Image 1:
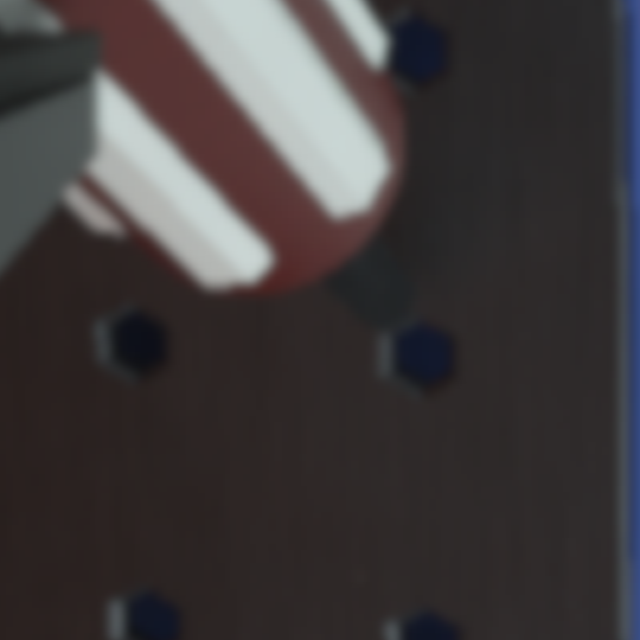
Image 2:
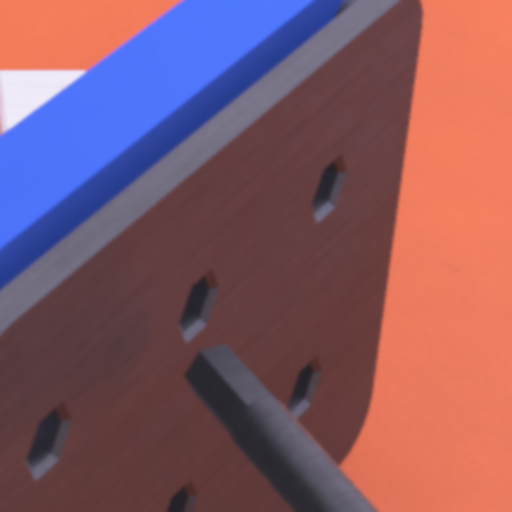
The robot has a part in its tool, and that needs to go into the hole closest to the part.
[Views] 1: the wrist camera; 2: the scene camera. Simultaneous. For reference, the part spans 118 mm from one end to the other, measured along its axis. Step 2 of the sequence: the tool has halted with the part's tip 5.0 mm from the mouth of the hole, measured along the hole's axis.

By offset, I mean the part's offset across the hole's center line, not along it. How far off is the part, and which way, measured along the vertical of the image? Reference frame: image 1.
6 mm toward the top

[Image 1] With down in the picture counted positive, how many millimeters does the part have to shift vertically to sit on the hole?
6 mm

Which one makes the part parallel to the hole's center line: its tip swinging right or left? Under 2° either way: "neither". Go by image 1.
neither

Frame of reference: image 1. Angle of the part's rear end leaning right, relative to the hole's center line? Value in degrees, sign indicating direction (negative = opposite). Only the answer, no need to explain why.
-1

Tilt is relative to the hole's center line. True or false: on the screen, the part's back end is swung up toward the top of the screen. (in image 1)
True

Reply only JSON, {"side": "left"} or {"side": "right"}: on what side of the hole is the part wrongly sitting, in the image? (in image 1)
{"side": "left"}

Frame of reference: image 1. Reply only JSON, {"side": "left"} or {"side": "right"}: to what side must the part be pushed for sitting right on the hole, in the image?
{"side": "right"}
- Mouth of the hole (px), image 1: (419, 357)
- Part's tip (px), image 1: (385, 301)
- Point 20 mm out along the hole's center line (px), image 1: (362, 423)
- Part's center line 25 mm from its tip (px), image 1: (313, 217)
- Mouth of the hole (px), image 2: (199, 305)
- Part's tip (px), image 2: (208, 366)
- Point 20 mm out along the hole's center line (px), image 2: (372, 376)
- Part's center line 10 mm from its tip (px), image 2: (258, 423)
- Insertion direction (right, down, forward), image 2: [-0.86, -0.31, 0.41]
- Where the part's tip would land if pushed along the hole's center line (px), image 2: (164, 348)
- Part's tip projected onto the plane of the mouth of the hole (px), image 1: (399, 287)

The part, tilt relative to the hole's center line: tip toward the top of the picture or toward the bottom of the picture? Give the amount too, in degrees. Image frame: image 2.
Up, 18°

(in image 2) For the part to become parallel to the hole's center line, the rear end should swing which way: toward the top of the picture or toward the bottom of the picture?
Up
